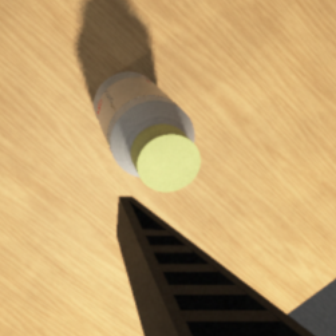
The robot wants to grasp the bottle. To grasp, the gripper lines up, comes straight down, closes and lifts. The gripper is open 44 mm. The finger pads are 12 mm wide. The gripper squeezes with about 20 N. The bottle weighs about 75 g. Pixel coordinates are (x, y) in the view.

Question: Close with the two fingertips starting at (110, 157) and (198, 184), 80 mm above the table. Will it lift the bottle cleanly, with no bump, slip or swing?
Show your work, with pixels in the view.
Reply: Way in: clear.
The fingers overlap it by 7 mm from their tips.
Width at the pads: 27 mm
Once gripped, the pads press on it about 10° from head-on.
Weight: about 75 g
Center of mass: (141, 124), 9 mm horizontally from the middle of where it's gripped
The pads can hold that.
Answer: Yes
